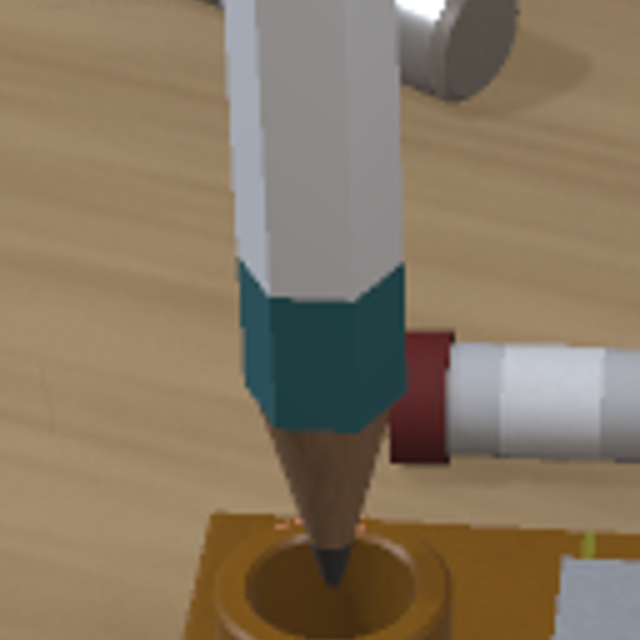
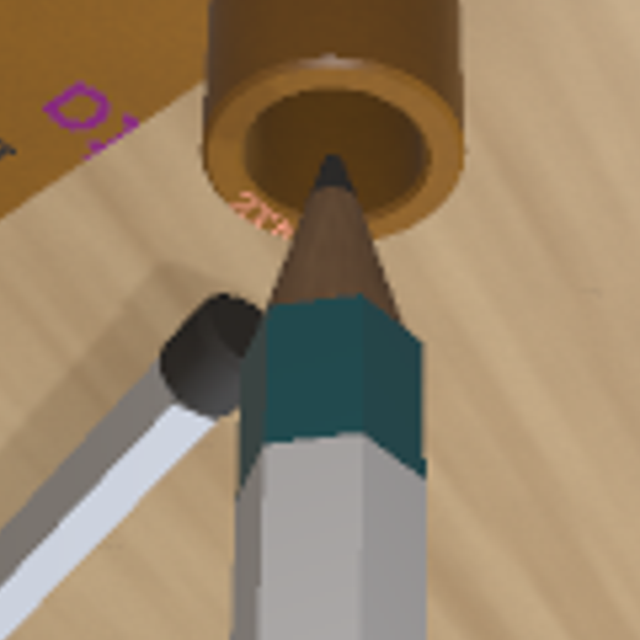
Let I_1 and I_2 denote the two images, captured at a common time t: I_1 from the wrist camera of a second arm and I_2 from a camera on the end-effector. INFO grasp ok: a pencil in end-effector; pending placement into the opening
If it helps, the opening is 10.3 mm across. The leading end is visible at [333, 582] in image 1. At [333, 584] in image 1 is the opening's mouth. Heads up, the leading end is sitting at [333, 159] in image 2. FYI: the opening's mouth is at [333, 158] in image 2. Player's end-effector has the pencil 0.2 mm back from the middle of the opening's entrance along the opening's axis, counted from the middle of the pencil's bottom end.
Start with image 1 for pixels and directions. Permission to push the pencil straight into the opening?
Yes. It's lined up and straight, so guide it straight in.
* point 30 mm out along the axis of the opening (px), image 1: [319, 174]
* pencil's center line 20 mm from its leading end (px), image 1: [322, 315]
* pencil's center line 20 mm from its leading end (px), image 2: [330, 429]
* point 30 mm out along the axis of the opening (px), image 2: [326, 581]
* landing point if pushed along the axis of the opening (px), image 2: [333, 158]
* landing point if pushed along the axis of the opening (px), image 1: [333, 584]
